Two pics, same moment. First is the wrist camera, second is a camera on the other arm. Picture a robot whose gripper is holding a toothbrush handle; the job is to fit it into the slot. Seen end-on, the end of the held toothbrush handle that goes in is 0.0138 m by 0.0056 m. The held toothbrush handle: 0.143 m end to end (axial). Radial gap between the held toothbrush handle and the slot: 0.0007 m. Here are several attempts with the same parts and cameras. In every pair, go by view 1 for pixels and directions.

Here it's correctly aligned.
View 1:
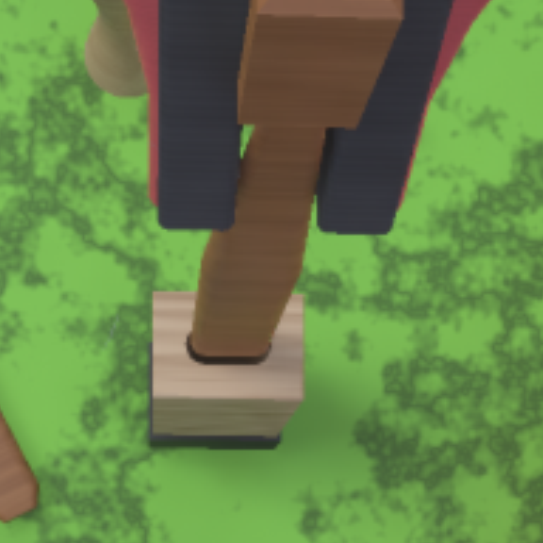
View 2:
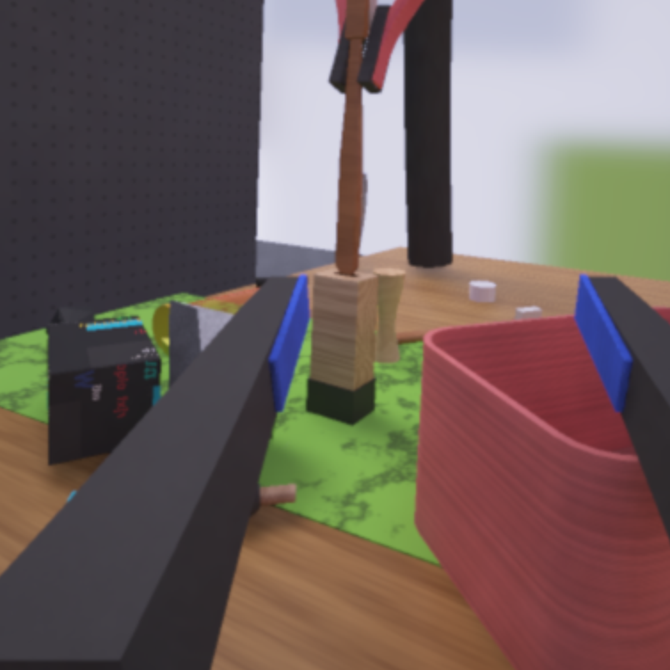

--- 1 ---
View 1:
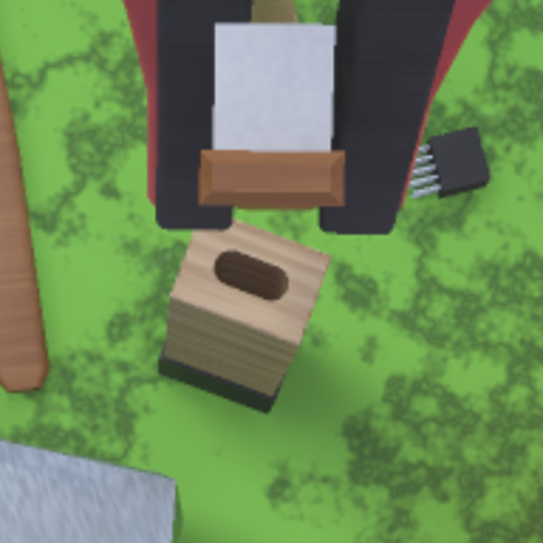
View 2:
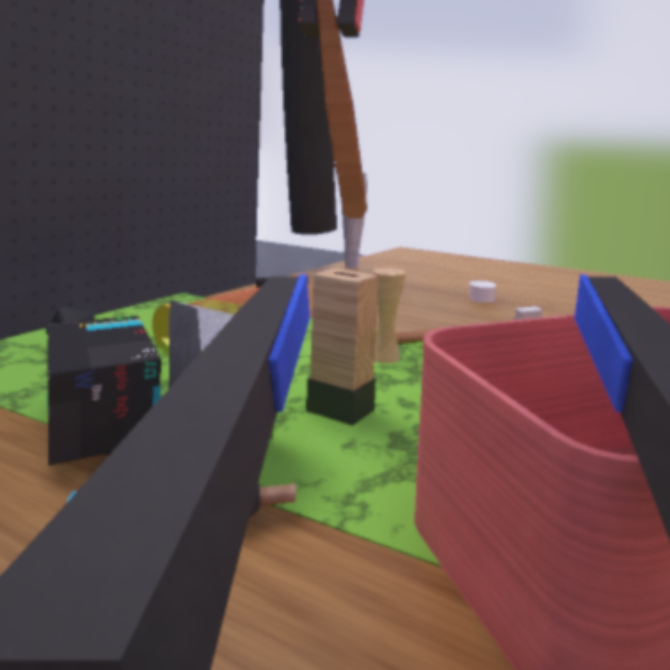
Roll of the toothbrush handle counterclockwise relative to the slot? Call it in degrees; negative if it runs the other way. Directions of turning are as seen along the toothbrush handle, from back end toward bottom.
19
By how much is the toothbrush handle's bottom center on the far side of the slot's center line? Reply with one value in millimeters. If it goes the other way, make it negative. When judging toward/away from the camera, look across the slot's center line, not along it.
7
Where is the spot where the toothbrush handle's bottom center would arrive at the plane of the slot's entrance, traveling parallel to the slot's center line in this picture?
[262, 240]

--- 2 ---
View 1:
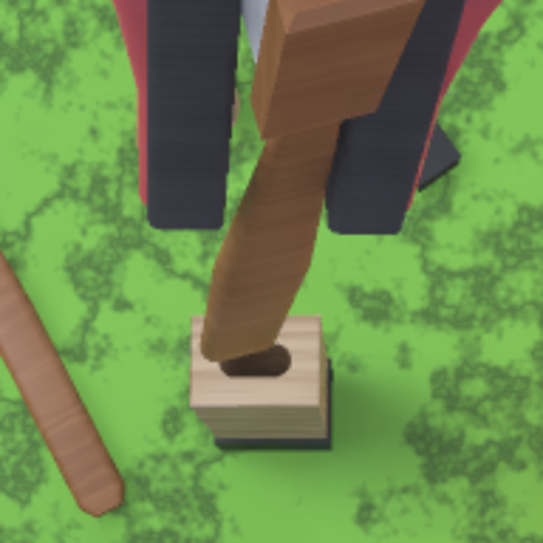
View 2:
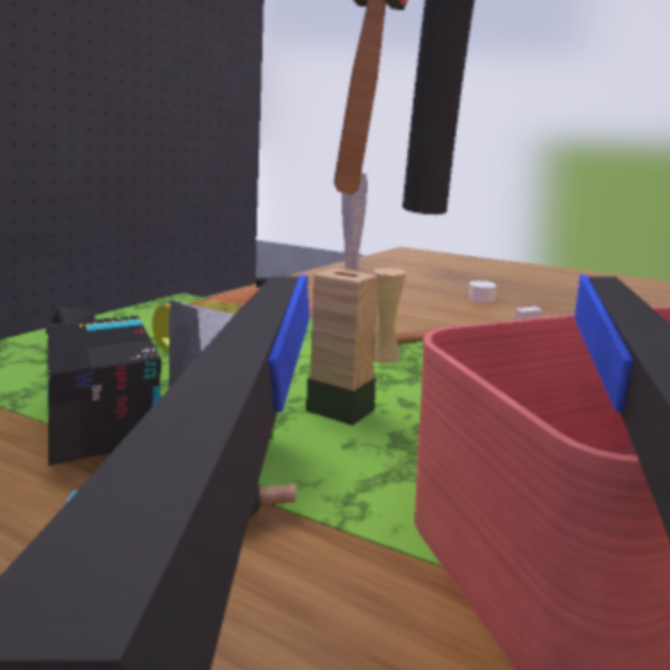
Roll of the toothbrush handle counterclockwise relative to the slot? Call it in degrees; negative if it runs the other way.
16
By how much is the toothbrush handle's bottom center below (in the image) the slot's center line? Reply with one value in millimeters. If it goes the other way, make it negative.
5
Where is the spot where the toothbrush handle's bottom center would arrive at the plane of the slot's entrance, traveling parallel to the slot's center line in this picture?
[255, 382]

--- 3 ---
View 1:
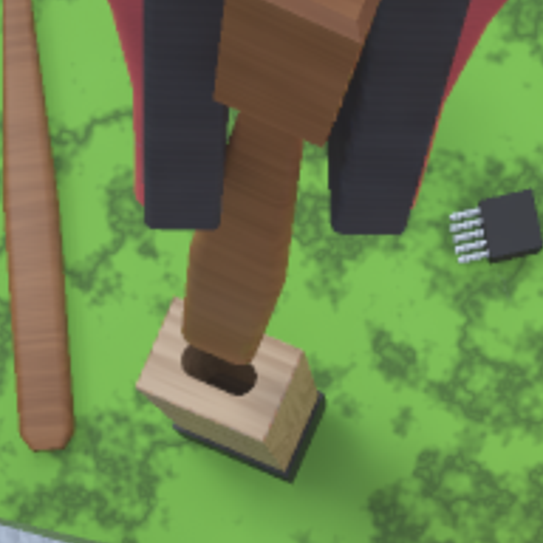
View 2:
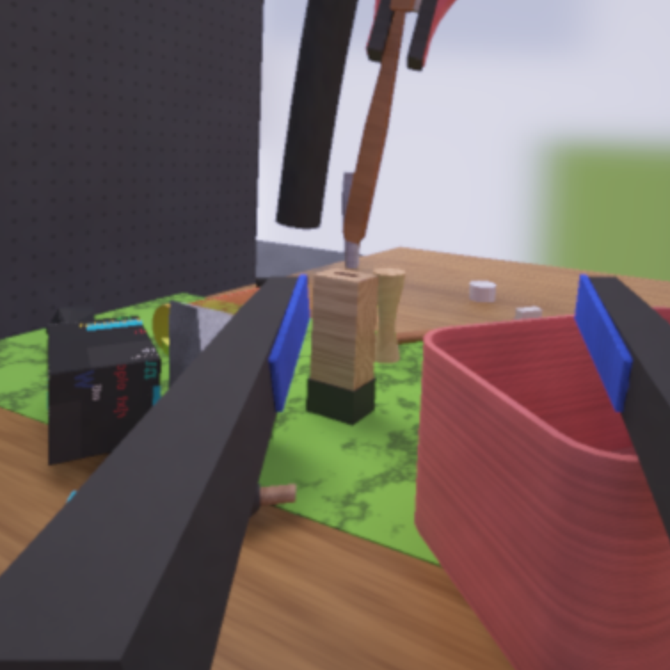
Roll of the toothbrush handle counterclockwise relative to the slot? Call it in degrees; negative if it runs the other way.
1
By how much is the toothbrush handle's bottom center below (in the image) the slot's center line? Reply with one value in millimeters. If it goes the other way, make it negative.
-1
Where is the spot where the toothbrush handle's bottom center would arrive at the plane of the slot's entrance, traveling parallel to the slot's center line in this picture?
[228, 361]
